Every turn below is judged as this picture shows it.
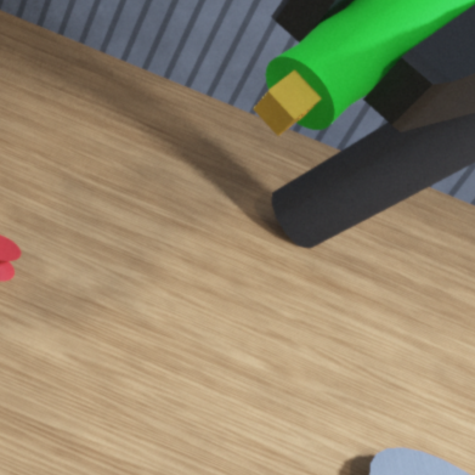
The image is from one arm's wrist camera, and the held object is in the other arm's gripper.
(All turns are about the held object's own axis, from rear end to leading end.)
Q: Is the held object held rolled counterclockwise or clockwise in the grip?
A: Clockwise
